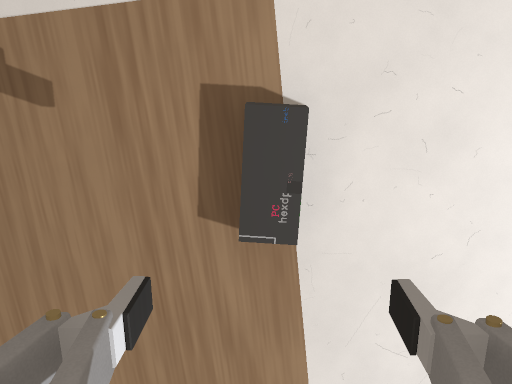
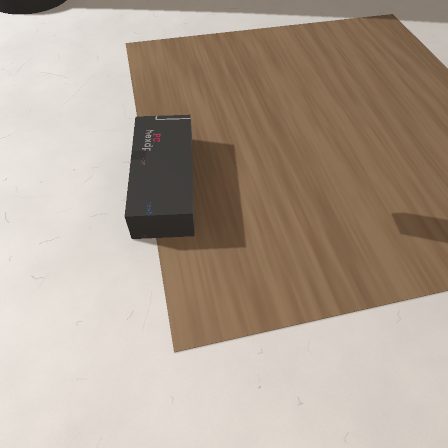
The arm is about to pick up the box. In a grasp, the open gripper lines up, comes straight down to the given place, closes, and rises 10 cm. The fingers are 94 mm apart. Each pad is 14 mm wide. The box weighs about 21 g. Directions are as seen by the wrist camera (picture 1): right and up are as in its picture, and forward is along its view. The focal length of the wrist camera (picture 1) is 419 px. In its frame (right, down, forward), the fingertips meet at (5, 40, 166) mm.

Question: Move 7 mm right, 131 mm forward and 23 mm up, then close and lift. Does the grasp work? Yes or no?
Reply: Yes

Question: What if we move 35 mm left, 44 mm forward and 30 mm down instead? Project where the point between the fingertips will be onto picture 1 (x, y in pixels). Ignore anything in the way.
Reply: (197, 332)

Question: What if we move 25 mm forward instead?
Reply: (268, 280)
